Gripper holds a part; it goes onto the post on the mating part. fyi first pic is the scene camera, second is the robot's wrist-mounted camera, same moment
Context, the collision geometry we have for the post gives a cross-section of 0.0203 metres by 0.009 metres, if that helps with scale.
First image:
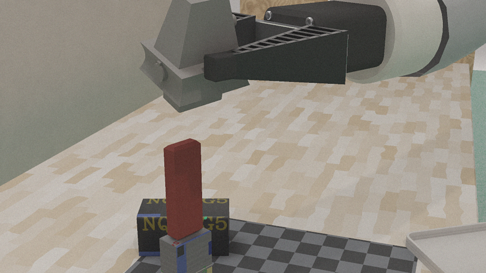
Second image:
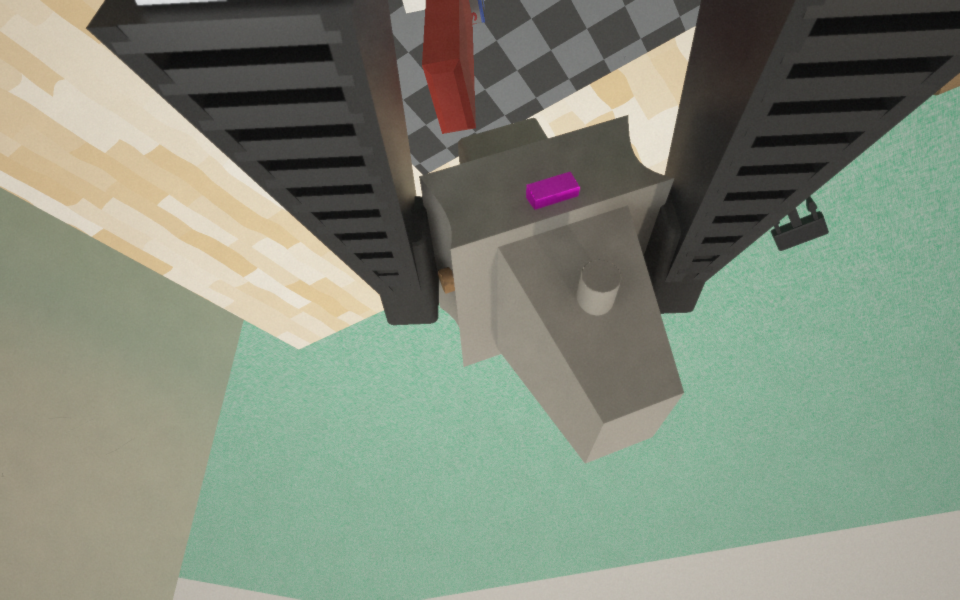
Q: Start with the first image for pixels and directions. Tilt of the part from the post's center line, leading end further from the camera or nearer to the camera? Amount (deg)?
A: Further, 19 degrees

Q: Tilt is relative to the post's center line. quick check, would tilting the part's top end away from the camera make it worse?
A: no

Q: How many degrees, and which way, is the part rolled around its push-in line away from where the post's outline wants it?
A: 8° clockwise.

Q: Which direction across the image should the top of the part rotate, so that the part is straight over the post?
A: Left

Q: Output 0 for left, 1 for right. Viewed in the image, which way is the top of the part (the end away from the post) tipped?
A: 1

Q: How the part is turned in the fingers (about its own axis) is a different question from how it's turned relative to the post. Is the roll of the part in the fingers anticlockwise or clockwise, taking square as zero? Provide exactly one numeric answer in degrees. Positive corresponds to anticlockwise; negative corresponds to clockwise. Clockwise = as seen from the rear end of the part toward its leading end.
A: -1

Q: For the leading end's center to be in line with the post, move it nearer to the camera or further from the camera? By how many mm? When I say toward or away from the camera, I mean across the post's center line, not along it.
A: Further, 8 mm

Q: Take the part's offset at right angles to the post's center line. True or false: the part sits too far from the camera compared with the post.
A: False

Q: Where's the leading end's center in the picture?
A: [192, 98]

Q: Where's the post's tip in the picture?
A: [182, 142]

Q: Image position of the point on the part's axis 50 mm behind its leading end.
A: [200, 14]

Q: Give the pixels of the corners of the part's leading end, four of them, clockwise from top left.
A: [162, 97], [205, 84], [222, 99], [179, 113]

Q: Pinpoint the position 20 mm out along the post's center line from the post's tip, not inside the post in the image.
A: [181, 108]

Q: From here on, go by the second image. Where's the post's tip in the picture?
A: [450, 102]

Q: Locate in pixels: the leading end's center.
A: [497, 175]

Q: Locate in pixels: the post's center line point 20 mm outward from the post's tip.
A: [449, 156]

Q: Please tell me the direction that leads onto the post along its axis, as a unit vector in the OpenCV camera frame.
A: [-0.02, -0.81, 0.59]

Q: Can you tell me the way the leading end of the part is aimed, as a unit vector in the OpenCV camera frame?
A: [-0.35, -0.80, 0.48]

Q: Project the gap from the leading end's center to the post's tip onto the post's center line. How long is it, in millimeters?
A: 28 mm

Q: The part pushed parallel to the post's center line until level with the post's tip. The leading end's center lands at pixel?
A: [492, 97]

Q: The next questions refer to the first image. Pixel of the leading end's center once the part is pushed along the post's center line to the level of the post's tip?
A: [194, 147]
